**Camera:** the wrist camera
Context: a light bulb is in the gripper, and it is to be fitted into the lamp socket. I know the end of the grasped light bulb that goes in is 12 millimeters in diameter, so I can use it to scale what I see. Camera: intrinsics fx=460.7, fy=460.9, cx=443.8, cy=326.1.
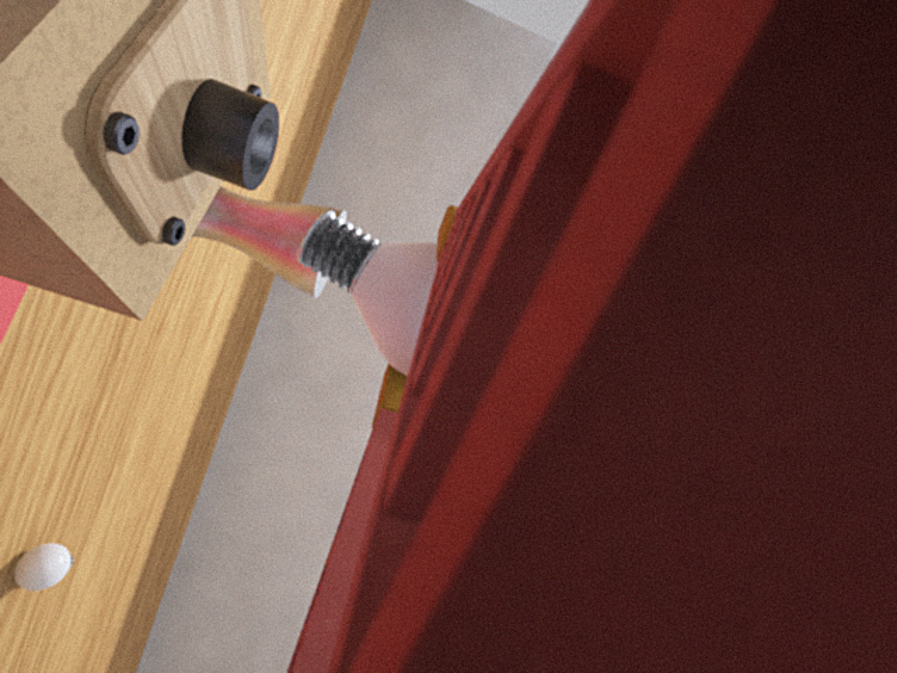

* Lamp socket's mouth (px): [262, 148]
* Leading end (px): [314, 236]
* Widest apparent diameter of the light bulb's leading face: 60 px
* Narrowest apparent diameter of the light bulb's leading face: 17 px
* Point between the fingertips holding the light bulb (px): [444, 308]
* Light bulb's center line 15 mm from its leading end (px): [382, 278]
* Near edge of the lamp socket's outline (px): [253, 142]
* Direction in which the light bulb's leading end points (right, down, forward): [-0.85, -0.52, -0.07]
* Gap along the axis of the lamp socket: 21 mm
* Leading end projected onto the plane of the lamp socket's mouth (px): [200, 194]
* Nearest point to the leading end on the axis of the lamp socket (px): [351, 182]
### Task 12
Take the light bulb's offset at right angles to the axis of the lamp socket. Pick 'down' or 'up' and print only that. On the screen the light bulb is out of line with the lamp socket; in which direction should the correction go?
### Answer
up
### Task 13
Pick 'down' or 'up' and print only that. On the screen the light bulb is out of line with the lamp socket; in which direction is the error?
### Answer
down
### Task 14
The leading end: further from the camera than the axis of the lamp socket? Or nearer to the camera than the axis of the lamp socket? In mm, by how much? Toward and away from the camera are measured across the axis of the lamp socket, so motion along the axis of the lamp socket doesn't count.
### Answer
Nearer, 25 mm
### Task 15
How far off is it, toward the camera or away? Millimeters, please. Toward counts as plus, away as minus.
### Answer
+25 mm
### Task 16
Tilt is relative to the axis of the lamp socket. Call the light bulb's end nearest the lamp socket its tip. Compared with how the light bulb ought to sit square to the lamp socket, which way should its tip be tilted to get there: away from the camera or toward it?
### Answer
Toward it
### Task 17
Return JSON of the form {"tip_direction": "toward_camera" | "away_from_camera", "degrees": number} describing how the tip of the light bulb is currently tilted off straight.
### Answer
{"tip_direction": "away_from_camera", "degrees": 7}
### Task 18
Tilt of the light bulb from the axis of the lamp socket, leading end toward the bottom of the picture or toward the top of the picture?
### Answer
Up
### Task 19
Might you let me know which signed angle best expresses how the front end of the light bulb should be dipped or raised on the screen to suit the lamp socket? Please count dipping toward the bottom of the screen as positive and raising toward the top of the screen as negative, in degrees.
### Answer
+11°
